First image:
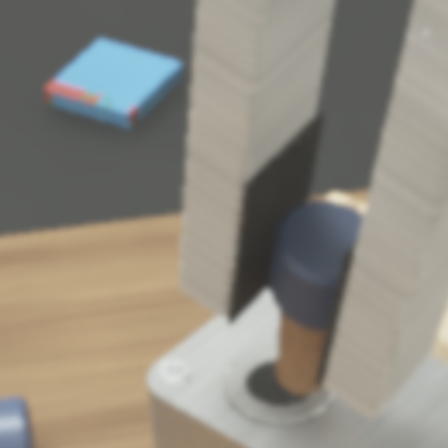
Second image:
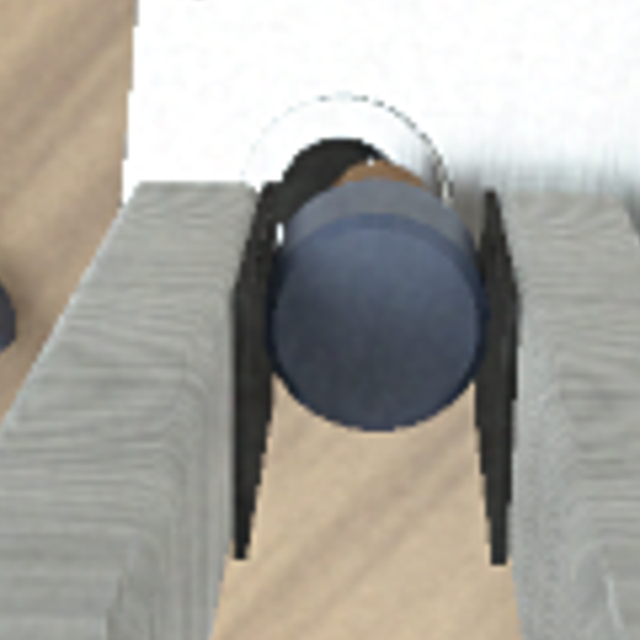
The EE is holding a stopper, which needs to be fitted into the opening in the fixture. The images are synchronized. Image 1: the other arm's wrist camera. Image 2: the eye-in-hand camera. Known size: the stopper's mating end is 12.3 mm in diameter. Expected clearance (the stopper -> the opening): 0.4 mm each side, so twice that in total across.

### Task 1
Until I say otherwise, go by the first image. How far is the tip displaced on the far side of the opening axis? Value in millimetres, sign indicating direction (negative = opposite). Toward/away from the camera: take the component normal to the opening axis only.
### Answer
-3
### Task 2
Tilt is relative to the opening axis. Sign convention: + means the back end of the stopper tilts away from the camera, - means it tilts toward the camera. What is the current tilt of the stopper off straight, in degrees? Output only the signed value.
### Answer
-14
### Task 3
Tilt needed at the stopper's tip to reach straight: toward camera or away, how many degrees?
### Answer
Toward, 14°
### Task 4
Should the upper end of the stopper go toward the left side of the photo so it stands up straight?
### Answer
Yes
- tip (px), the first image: (302, 371)
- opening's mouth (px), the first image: (280, 382)
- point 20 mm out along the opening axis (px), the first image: (279, 295)
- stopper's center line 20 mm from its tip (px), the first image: (316, 304)
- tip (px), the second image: (379, 212)
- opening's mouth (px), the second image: (341, 205)
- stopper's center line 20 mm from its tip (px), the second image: (377, 268)
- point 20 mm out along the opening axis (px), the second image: (281, 223)
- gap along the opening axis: 5 mm
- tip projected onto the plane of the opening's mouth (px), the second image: (392, 208)
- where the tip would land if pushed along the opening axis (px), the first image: (302, 392)
